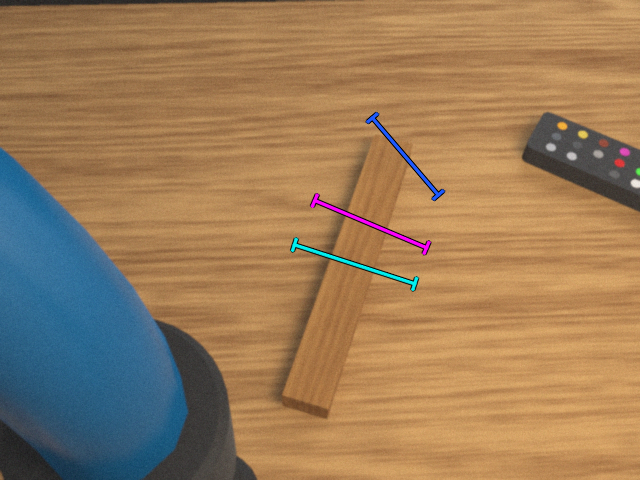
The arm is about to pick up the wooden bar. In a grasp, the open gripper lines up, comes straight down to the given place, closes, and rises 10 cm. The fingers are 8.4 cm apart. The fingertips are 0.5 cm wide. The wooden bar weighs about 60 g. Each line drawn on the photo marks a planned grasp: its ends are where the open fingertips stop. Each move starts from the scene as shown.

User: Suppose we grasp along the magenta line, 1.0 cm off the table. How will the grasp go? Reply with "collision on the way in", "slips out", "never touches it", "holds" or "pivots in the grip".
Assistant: holds

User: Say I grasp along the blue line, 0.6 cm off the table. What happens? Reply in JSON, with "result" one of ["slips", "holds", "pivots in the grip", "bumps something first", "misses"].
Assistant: {"result": "slips"}
